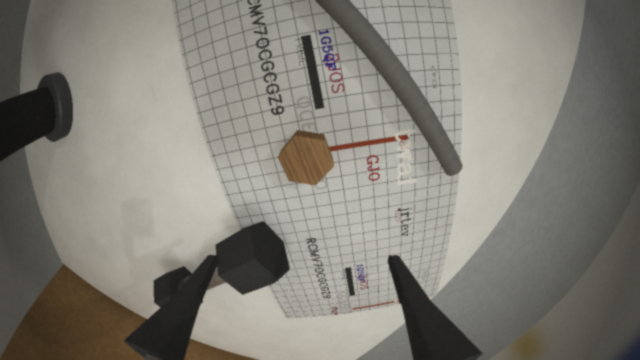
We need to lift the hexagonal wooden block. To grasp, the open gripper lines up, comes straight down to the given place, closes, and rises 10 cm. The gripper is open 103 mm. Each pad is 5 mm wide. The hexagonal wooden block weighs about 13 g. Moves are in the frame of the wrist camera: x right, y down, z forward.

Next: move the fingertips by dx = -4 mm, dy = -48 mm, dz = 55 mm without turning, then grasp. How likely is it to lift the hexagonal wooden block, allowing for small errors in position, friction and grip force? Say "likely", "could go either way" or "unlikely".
could go either way
